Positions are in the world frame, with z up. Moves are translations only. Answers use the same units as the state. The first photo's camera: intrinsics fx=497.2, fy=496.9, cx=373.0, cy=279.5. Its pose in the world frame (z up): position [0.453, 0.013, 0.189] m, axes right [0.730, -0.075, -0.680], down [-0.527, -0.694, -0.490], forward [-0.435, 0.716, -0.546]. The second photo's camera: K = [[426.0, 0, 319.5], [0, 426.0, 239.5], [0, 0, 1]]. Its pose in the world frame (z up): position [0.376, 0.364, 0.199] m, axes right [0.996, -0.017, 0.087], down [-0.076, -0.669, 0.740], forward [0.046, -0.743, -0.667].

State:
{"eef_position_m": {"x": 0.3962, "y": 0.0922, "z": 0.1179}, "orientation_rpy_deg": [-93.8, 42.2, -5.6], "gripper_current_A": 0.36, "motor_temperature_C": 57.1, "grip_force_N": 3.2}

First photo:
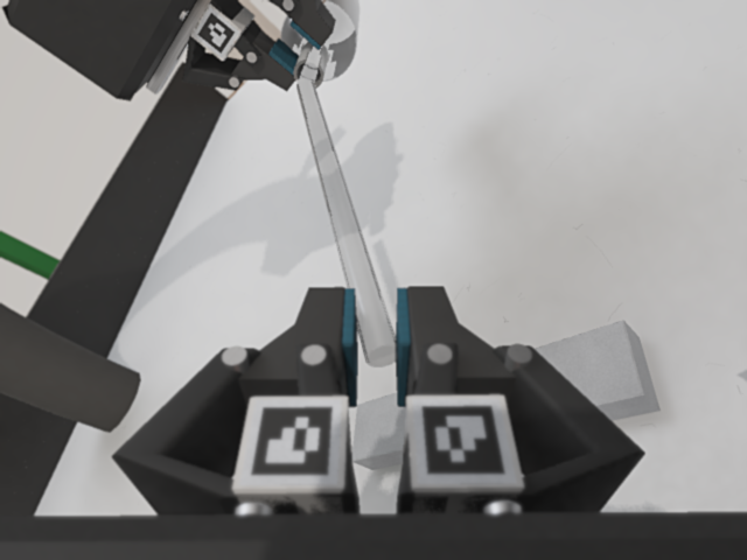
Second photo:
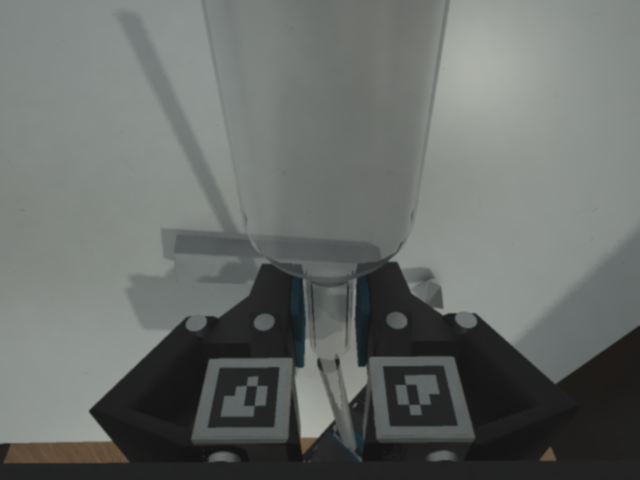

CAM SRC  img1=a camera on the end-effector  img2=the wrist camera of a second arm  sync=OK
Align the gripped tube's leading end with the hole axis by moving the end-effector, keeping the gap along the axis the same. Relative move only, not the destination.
{"x": 0.0008, "y": 0.0001, "z": 0.0007}

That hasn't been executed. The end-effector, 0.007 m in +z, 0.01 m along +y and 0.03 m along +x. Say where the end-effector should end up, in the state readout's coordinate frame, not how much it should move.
{"x": 0.4262, "y": 0.1022, "z": 0.1249}
